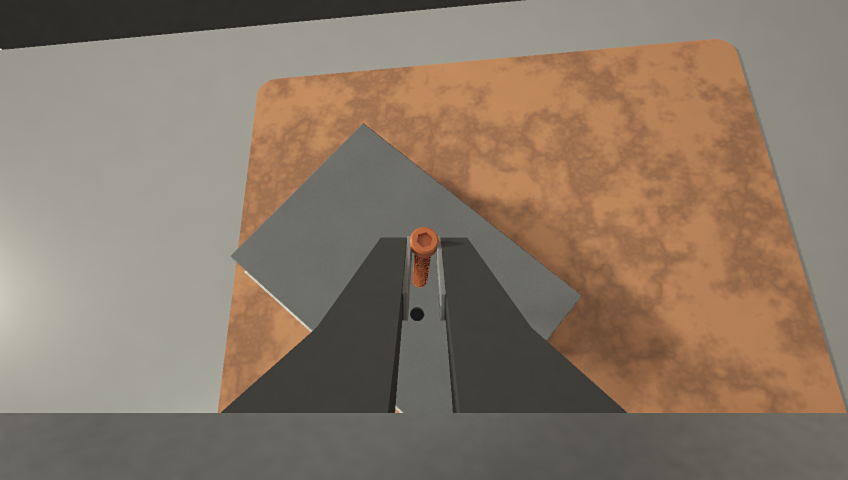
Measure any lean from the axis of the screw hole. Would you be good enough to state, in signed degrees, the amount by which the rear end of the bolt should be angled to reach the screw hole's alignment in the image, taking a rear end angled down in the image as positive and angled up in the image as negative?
+3°
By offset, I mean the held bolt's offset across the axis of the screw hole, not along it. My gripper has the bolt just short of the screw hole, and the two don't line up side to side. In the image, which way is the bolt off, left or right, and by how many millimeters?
Right, 0.7 mm
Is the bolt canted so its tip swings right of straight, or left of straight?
Left
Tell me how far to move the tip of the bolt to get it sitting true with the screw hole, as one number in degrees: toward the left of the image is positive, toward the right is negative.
-2°
